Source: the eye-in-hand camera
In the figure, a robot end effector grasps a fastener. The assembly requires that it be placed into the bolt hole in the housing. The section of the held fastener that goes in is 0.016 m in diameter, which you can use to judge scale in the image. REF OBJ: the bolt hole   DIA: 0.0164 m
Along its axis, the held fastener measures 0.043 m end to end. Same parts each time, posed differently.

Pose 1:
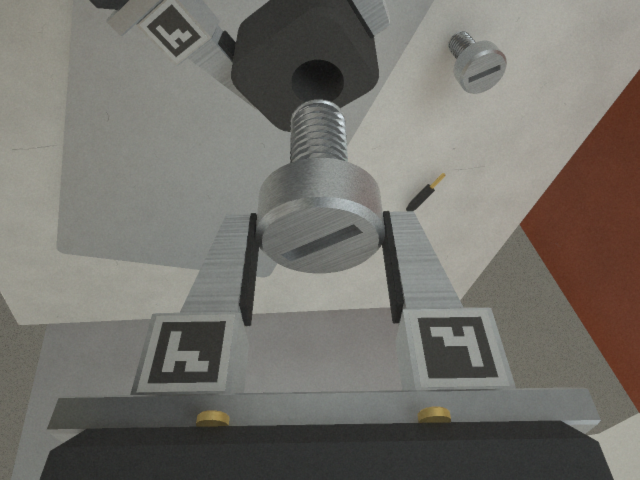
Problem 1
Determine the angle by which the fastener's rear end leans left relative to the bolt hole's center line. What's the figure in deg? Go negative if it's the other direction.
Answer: 0
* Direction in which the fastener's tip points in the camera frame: [-0.01, -0.82, 0.57]
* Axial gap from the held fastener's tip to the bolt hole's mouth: 17 mm

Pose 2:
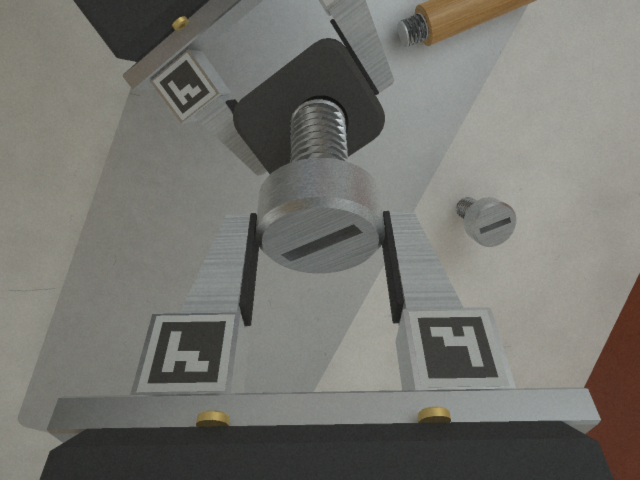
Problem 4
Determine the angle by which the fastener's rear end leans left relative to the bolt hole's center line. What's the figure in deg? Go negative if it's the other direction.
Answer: -3
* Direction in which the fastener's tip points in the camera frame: [-0.01, -0.82, 0.57]
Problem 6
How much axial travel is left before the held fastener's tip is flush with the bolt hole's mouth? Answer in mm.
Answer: Can't tell exactly when looking along the axis: probably 0 to 8 mm. A look from the side would settle it.

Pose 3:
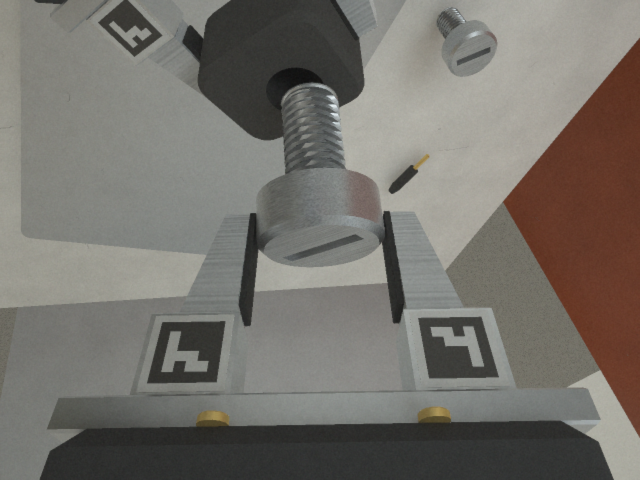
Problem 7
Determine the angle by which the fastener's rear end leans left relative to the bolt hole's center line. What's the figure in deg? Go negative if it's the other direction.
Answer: -2
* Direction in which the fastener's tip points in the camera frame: [-0.07, -0.93, 0.37]
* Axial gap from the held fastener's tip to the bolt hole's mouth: 4 mm

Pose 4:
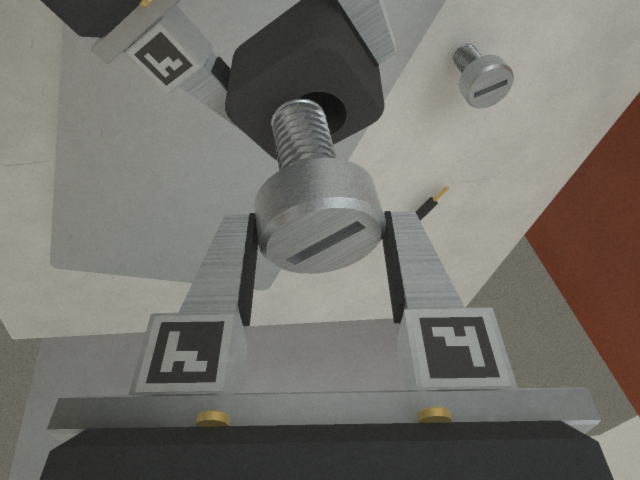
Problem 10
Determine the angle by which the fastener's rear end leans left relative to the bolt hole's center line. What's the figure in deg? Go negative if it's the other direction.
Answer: -9
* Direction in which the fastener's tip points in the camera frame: [-0.17, -0.82, 0.54]
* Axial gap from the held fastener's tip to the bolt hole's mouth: 2 mm
